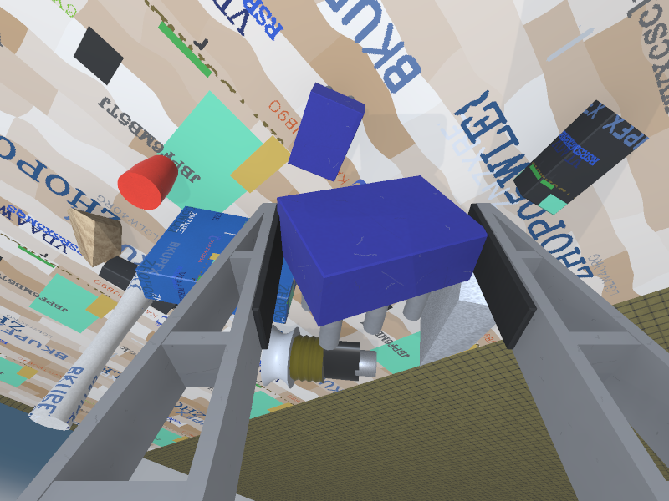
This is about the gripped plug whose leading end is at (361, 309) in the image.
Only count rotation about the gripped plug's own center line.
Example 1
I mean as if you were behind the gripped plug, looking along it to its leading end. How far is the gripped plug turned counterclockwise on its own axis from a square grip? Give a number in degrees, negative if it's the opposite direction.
25
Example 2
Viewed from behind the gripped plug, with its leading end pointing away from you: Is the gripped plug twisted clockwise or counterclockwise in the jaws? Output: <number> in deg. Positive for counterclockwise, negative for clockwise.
25
